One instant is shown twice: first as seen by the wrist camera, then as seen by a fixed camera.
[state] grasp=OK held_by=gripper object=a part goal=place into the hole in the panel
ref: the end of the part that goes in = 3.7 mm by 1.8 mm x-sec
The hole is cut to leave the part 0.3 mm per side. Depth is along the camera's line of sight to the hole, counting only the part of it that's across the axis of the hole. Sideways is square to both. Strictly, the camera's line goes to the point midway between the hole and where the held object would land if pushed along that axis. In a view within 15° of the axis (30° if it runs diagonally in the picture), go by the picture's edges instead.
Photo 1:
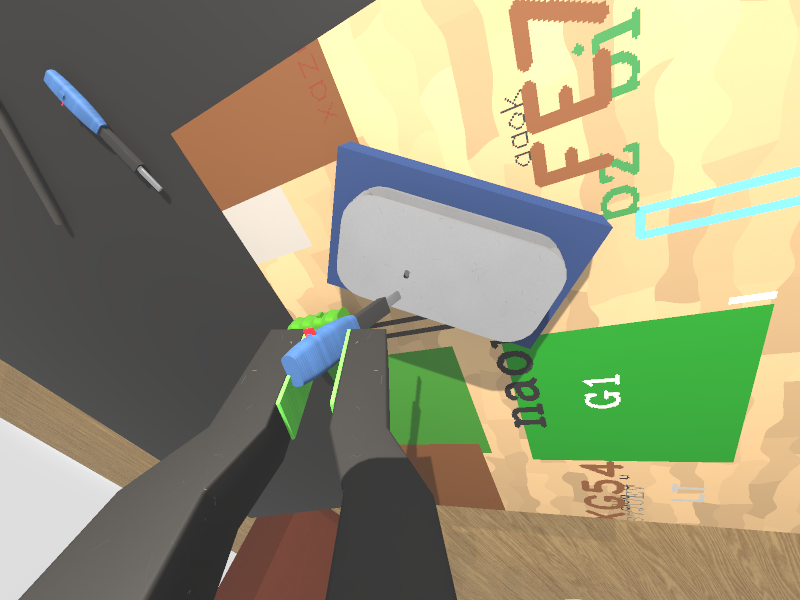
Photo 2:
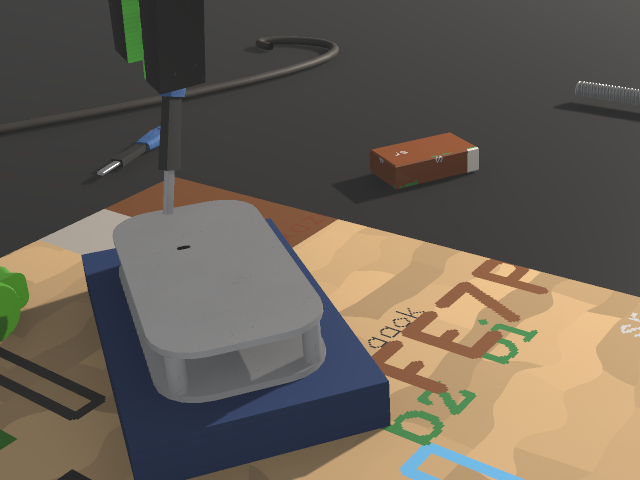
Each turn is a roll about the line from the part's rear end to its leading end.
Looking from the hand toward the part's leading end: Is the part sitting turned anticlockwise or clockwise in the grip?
anticlockwise
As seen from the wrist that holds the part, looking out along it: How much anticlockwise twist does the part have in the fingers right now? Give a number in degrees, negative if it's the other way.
19
